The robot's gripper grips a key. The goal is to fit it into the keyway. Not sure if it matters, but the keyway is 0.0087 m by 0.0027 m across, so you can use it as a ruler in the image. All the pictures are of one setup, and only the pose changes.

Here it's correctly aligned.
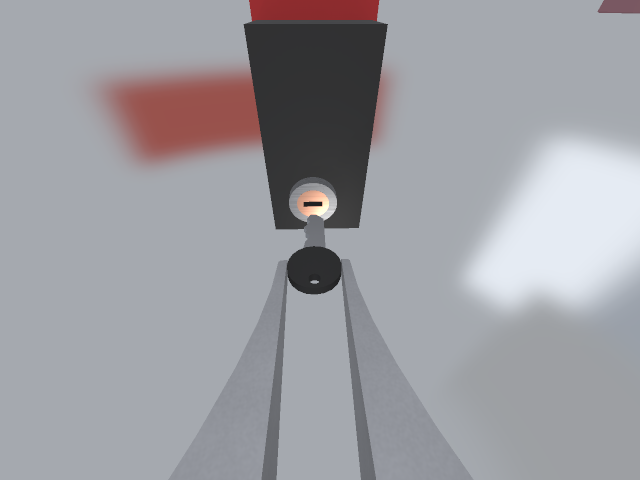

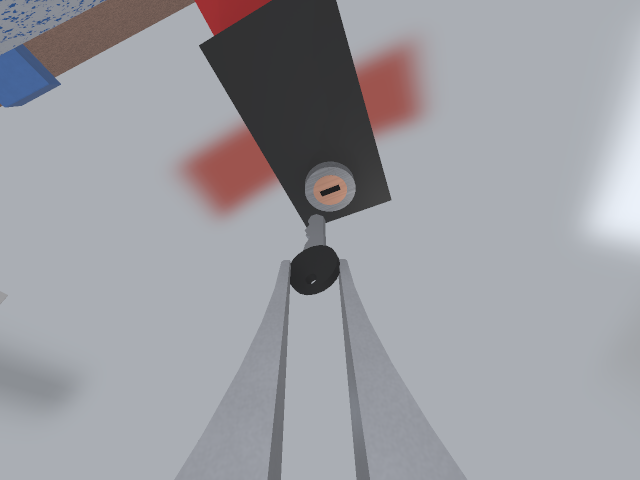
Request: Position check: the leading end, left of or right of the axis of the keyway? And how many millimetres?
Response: Left, 7.0 mm
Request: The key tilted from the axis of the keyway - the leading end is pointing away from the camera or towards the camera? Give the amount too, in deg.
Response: Towards, 2 deg
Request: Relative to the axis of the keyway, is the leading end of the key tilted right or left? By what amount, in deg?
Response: Right, 1 deg
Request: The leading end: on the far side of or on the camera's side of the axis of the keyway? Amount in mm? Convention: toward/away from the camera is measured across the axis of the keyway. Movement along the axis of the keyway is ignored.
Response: Far side, 7.7 mm

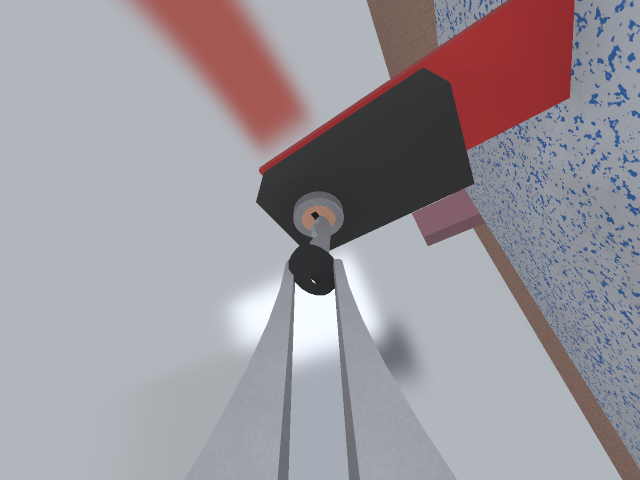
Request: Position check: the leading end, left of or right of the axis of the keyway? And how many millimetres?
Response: Right, 1.4 mm
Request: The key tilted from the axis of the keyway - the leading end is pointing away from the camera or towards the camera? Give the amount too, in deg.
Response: Away, 2 deg
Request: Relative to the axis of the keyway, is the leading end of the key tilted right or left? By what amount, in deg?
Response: Right, 7 deg
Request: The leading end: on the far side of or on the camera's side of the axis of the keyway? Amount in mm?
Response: Camera's side, 0.7 mm

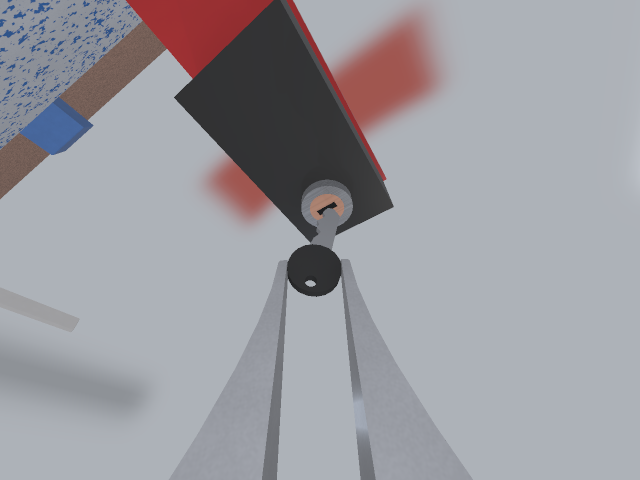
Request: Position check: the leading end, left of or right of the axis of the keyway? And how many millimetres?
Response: Right, 1.4 mm
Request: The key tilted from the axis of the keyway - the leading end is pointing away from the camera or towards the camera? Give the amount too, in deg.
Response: Towards, 9 deg
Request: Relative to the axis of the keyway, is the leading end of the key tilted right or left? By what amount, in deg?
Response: Right, 15 deg
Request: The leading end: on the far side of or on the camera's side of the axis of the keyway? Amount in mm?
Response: Camera's side, 0.7 mm

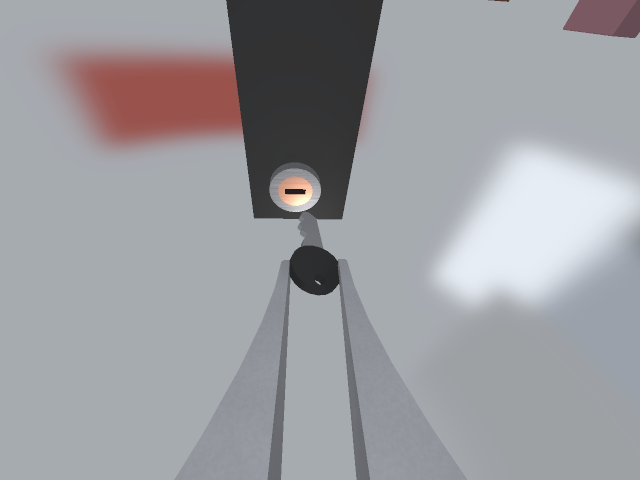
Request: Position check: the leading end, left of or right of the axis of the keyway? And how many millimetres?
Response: Right, 3.6 mm
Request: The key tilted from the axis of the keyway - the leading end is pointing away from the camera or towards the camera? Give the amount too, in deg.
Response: Towards, 3 deg
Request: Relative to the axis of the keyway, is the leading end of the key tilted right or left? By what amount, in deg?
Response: Left, 5 deg
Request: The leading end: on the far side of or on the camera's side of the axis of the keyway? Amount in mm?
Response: Far side, 5.8 mm

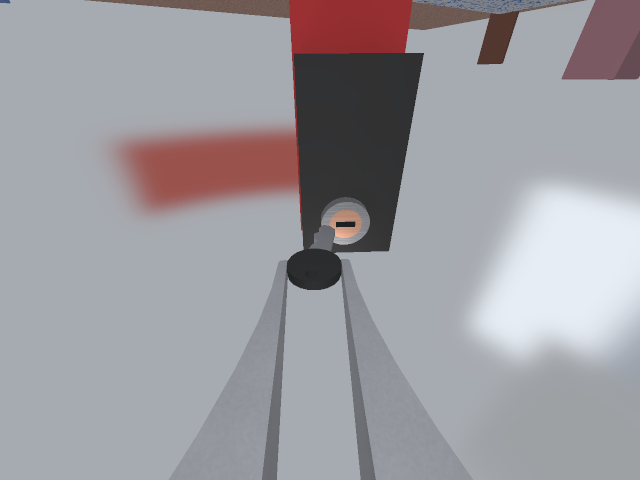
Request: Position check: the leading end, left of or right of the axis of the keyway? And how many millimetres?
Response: Left, 8.7 mm
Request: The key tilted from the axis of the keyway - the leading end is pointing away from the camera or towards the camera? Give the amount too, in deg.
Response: Away, 4 deg
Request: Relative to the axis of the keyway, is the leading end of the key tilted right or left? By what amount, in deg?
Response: Right, 11 deg

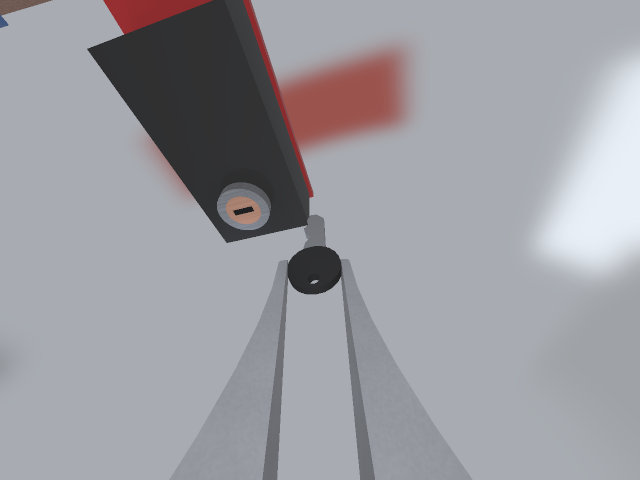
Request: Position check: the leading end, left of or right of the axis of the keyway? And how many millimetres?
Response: Right, 29.5 mm
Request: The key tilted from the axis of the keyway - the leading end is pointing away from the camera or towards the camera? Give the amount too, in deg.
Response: 0 deg
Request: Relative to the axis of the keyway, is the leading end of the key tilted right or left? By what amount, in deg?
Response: 0 deg

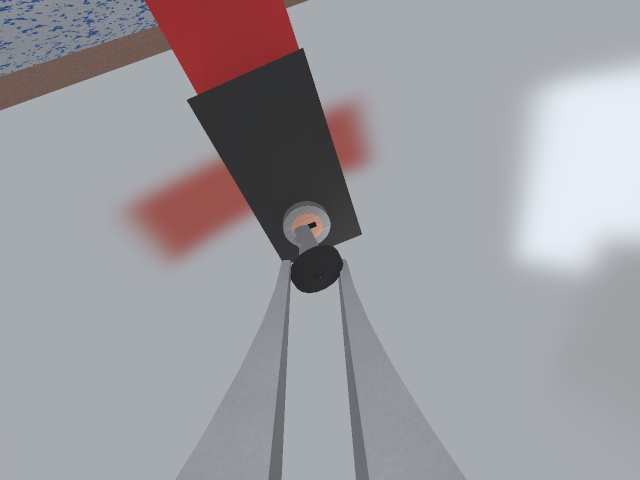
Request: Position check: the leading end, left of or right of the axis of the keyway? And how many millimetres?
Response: Left, 3.6 mm
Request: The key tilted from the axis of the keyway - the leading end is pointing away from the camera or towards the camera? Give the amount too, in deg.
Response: Away, 1 deg
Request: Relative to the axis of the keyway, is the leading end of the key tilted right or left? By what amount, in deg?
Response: Left, 6 deg
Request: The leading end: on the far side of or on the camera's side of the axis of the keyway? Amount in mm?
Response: Camera's side, 2.9 mm
